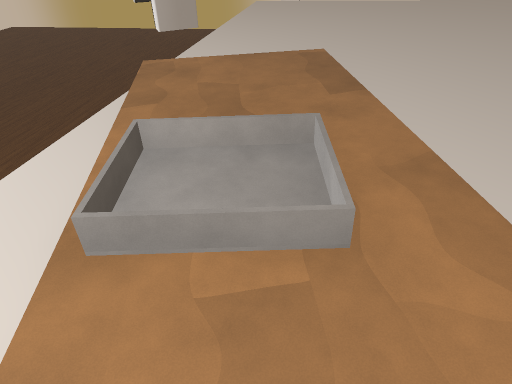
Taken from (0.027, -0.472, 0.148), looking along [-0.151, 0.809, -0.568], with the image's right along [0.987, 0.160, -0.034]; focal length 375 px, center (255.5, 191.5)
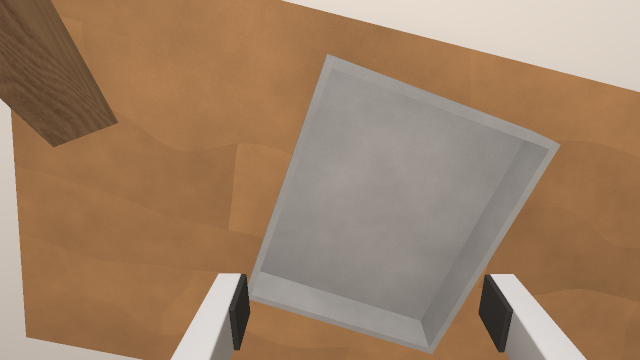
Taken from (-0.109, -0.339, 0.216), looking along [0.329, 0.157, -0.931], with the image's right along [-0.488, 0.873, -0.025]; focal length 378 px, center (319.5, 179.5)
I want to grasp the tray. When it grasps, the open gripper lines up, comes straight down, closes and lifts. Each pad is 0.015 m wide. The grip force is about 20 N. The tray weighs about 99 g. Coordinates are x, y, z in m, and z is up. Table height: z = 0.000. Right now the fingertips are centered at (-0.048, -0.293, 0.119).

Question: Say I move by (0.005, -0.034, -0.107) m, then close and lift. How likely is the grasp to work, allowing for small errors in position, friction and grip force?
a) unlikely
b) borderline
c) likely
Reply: c
